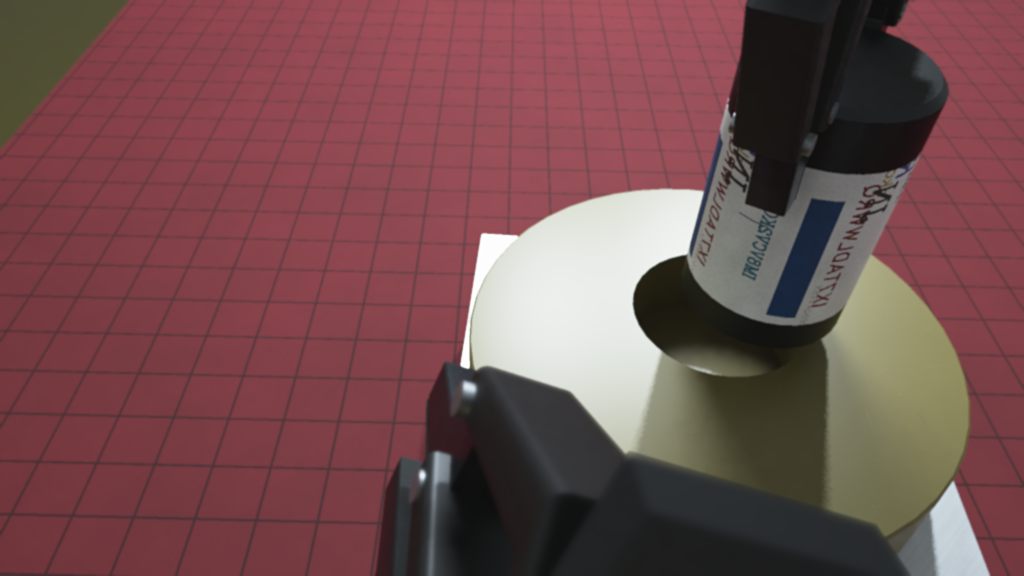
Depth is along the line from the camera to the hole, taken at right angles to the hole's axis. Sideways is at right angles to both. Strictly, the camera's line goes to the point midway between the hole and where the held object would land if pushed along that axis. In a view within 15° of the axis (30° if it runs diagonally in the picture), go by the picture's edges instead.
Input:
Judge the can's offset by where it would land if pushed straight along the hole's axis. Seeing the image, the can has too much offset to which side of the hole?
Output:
The right
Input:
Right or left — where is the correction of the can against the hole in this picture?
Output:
Left
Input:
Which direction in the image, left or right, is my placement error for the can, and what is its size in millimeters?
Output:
Right, 10.0 mm
